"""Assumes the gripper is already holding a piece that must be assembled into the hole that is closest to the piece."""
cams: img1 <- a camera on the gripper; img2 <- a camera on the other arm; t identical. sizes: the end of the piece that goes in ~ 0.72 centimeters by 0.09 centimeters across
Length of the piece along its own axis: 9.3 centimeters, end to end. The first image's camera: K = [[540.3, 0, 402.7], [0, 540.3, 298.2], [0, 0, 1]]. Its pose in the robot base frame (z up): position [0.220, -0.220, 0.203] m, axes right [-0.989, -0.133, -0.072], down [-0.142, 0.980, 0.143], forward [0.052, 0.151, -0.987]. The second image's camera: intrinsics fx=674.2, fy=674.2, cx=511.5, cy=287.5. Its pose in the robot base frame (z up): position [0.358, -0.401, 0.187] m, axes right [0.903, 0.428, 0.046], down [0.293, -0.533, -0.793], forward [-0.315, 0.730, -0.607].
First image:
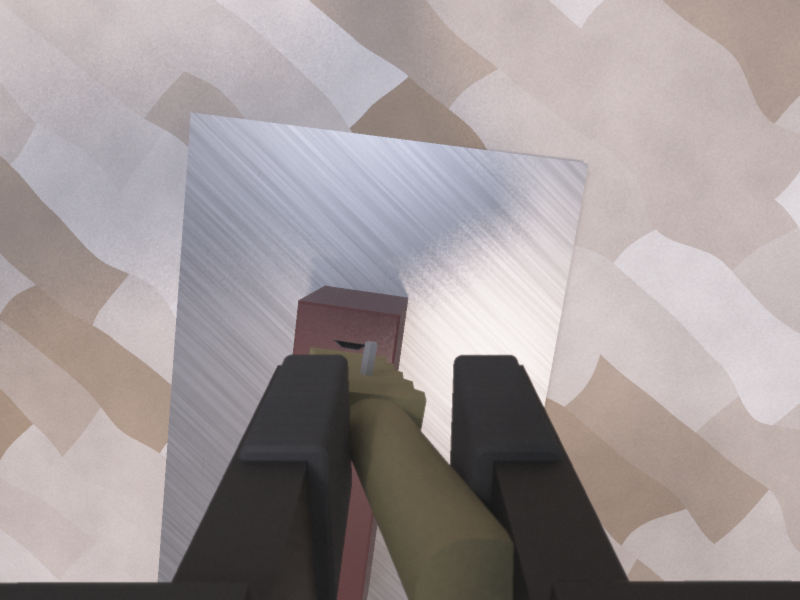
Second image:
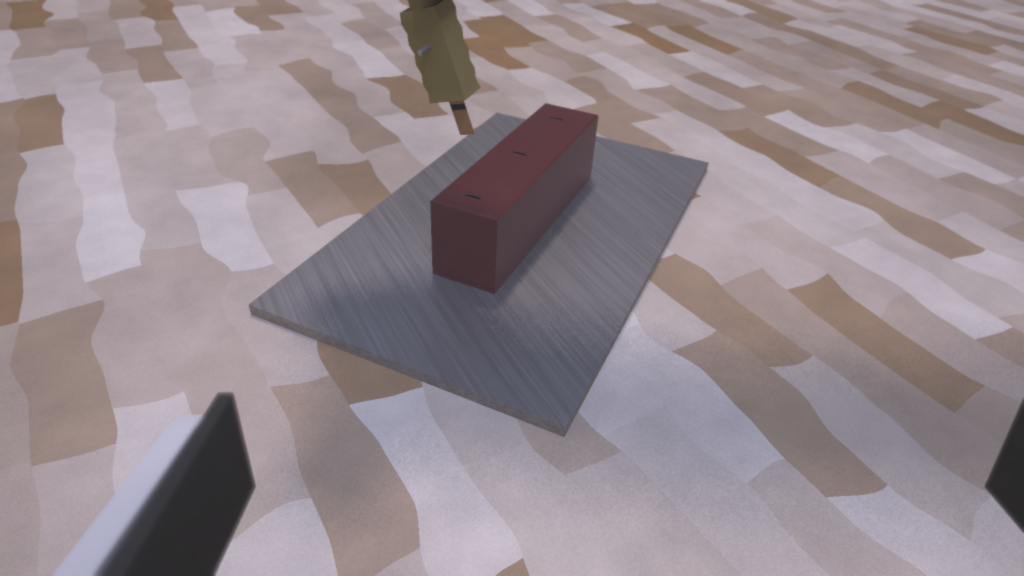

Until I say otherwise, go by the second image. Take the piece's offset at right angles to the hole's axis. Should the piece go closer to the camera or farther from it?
Farther
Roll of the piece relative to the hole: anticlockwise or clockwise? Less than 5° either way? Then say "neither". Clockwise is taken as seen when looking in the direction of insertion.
neither
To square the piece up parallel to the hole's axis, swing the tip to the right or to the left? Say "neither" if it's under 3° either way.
left
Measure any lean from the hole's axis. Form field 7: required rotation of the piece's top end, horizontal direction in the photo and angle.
Right, 18°
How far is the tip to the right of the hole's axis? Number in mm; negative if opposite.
-2.0
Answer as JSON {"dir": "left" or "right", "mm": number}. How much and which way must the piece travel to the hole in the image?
{"dir": "right", "mm": 2.0}
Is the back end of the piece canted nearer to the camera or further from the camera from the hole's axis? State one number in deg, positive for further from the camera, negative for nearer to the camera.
+4
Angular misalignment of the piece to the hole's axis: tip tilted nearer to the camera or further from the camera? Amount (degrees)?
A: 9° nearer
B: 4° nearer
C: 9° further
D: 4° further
B
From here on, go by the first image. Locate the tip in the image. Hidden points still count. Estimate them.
(335, 362)
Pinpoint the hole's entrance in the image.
(350, 345)
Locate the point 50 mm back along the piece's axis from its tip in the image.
(374, 427)
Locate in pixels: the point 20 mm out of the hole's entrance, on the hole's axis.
(337, 362)
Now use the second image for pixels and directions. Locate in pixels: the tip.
(468, 134)
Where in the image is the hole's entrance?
(472, 196)
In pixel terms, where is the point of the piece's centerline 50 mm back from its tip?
(424, 4)
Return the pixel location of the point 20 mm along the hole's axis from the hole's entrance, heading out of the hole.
(472, 152)
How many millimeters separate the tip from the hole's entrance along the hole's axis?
28.9 mm
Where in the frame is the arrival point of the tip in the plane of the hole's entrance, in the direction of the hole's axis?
(467, 198)
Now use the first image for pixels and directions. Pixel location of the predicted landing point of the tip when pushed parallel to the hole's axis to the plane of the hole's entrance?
(354, 337)
